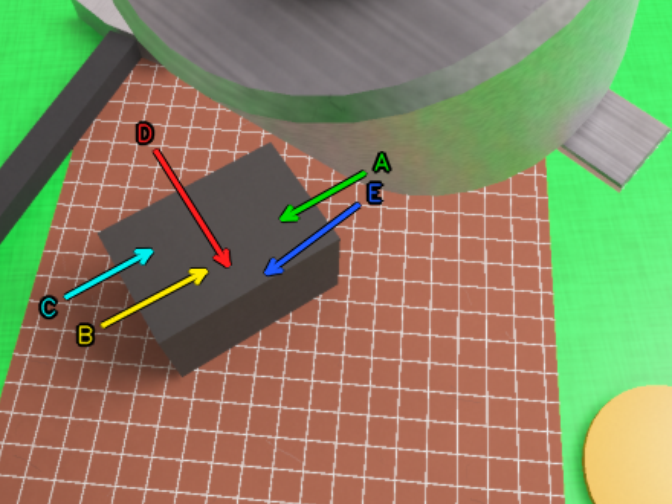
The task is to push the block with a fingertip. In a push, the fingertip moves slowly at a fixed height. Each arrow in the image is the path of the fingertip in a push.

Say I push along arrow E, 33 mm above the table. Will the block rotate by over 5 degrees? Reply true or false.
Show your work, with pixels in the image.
The push goes from [357, 205] to [267, 272].
In the image, it goes mostly left.
The center of mass is at [226, 260].
The push's line passes below the center of mass.
Pushing left, below the center of mass, turns it clockwise.
Answer: true
